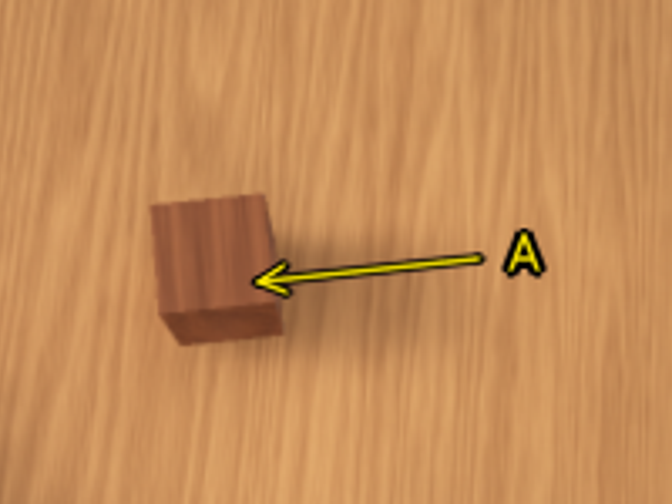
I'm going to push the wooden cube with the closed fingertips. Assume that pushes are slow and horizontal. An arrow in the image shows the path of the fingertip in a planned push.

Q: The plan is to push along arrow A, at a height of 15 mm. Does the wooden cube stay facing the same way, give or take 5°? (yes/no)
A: no
